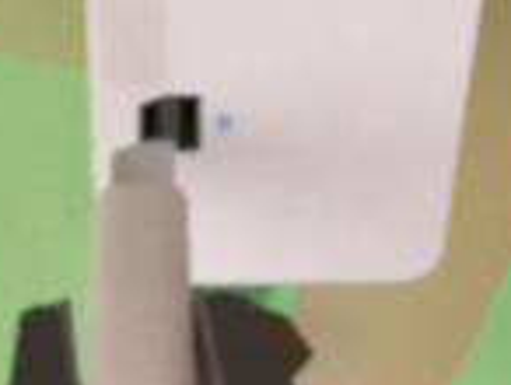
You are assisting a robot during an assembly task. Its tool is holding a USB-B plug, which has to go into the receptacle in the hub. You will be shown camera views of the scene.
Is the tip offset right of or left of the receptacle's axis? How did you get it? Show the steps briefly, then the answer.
Tip at (143, 169), receptacle at (169, 123)
Gap along the axis ≈ 7.1 mm
Pushed straight in, it lands at (142, 136)
Its miss has a component of 27.4 px left
Scale that way ≈ 8.26 px/mm
Offset = 27.4 / 8.26 = 3.3 mm
=> left
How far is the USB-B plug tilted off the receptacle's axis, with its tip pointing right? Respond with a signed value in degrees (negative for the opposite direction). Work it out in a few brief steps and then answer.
Tip at (143, 169)
30 mm back along its center line: (139, 338)
If it were straight, that would be at (147, 338)
The difference has a component of 7.8 px left
At about 9.92 px/mm, that's 7.8 / 9.92 = 0.8 mm
Its tail end leans asin(0.8 / 30) = 2° that way, so its tip points right
=> +2
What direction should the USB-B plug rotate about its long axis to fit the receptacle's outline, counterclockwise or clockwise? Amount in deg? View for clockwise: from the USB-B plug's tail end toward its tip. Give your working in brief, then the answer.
Across its tip, its midline runs from (112, 169) to (174, 169)
Matched to the receptacle, that would run from (112, 169) to (174, 169)
So it's rolled about 0°
=> 0 degrees
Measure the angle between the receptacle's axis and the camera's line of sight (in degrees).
33 degrees
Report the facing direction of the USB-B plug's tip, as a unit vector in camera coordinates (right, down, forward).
[0.12, -0.62, 0.78]
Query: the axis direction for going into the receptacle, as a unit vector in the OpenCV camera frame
[0.10, -0.62, 0.78]
